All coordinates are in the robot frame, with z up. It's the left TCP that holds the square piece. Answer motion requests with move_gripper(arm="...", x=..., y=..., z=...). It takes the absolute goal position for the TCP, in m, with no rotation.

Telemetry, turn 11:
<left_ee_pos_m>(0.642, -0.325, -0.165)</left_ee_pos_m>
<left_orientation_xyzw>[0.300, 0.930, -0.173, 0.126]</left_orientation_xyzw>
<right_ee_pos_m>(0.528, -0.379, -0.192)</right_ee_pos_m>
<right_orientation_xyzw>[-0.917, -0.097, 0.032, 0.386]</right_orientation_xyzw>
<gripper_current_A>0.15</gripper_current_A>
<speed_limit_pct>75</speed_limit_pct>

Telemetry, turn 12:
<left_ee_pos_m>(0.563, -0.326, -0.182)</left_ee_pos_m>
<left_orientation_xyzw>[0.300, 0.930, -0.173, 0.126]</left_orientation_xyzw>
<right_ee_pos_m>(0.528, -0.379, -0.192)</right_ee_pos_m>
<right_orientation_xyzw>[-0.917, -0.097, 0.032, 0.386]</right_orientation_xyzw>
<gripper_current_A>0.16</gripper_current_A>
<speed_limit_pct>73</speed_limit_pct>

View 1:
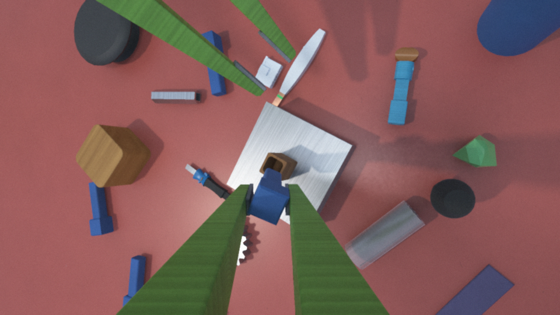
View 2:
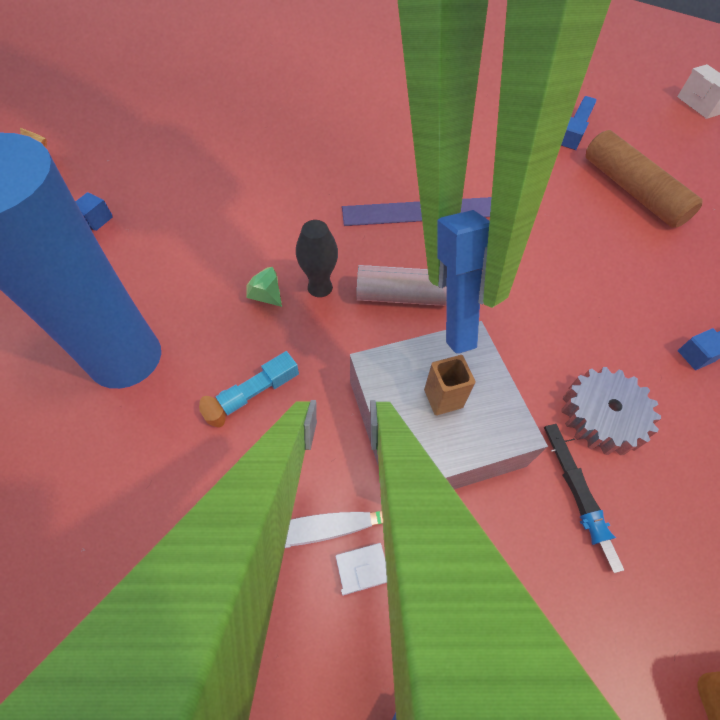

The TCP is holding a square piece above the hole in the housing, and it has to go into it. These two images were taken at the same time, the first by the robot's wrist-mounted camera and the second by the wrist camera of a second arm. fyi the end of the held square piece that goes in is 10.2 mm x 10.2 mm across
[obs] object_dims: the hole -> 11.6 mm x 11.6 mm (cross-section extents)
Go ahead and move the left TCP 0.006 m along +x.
move_gripper(arm="left", x=0.569, y=-0.326, z=-0.182)
